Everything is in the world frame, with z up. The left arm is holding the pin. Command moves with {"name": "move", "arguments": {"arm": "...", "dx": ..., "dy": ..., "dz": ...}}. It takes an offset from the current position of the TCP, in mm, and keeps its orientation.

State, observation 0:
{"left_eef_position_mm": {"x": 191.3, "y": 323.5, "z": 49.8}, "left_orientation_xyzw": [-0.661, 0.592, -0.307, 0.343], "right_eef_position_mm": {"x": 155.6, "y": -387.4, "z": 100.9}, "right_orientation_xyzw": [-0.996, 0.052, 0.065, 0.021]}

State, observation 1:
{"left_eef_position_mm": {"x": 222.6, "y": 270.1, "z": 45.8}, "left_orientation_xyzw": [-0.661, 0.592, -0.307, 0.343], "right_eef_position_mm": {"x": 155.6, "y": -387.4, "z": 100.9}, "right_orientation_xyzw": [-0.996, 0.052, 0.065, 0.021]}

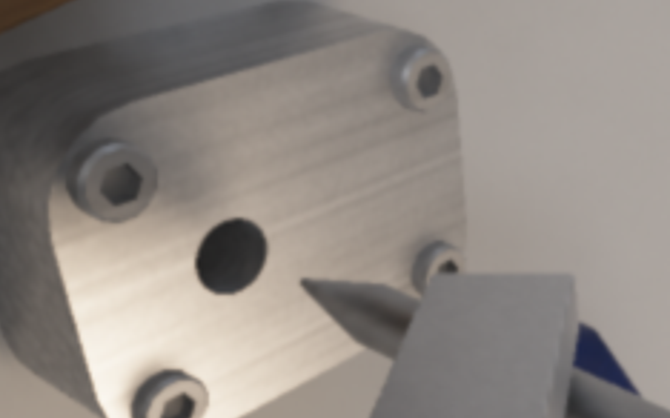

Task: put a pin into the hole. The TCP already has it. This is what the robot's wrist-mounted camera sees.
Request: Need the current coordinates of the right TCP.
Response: {"x": 155.6, "y": -387.4, "z": 100.9}

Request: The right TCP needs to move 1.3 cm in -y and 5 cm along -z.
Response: {"name": "move", "arguments": {"arm": "right", "dx": 0.0, "dy": -13.0, "dz": -50.0}}
